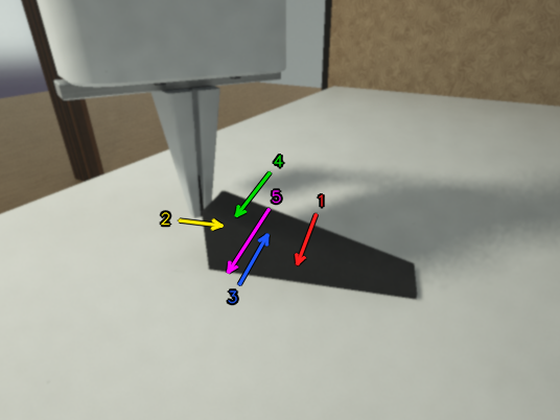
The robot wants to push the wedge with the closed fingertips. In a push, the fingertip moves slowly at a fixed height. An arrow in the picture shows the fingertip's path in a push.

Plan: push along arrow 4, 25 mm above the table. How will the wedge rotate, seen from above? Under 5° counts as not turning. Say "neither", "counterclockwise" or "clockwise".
counterclockwise
